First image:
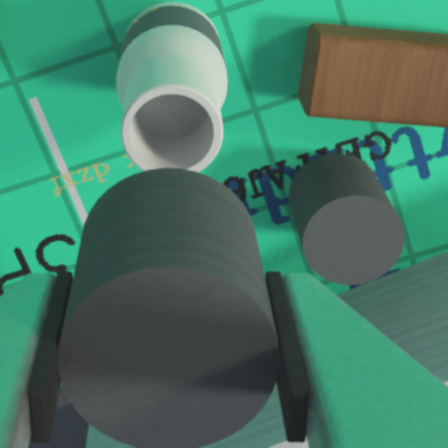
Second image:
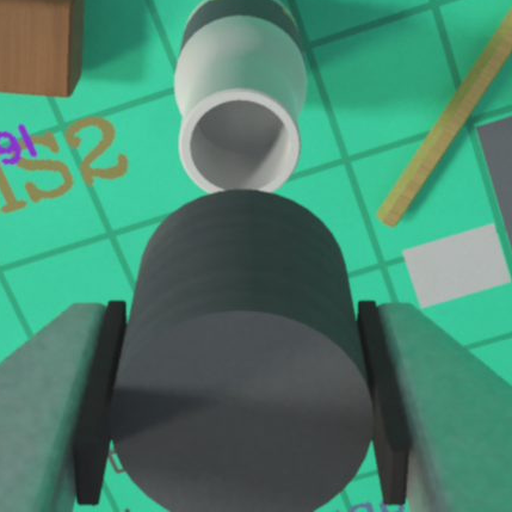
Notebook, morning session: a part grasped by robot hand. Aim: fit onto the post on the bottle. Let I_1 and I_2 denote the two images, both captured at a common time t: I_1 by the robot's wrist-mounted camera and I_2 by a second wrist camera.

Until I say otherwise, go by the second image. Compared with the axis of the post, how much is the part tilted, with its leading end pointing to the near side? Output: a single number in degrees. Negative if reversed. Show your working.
If it were straight, the part would be seen about 32° from end-on
It's seen about 32° from end-on
Its back end leans 32 - 32 = 0°
Final answer: 0
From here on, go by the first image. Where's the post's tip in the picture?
(171, 133)
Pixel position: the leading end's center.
(168, 246)
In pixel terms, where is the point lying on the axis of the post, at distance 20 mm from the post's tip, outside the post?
(172, 184)
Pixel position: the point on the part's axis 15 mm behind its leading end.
(168, 315)
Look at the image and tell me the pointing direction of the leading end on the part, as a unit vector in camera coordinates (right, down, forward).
[0.00, -0.31, 0.95]
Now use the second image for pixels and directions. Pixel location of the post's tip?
(240, 146)
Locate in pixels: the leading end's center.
(242, 282)
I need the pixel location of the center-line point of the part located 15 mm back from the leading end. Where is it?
(241, 366)
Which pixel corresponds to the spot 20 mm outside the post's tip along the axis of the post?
(239, 209)
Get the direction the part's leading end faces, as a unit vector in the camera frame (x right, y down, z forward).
[0.00, -0.31, 0.95]
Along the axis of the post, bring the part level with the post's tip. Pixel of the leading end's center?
(243, 145)
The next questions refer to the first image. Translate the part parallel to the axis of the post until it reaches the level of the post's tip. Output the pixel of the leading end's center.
(169, 134)
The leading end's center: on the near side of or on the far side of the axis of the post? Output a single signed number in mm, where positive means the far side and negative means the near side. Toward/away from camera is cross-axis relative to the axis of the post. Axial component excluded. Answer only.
0.2
